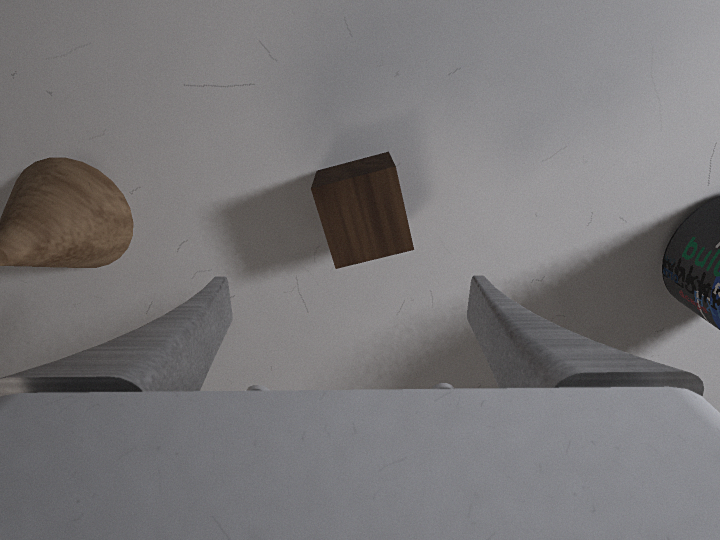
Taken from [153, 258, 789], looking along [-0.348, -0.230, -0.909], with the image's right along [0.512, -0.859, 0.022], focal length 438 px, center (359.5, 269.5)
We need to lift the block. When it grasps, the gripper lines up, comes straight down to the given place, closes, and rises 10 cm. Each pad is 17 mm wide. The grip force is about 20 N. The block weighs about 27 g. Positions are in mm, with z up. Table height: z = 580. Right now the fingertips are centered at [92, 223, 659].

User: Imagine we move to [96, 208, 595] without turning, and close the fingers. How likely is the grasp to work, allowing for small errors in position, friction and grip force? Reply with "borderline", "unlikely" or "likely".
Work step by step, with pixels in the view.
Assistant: Open fingertips: [296, 241] and [465, 240]
Their height above the table: 15 mm
Way in: clear.
The fingers overlap it by 20 mm from their tips.
Width at the pads: 36 mm
Once gripped, the pads press on it about 10° from head-on.
Weight: about 27 g
Center of mass: [363, 208], 16 mm horizontally from the middle of where it's gripped
The pads can hold that.
Answer: likely

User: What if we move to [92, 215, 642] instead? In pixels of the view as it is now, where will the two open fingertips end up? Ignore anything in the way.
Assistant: [259, 285] and [473, 284]

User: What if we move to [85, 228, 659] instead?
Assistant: [206, 307] and [442, 306]
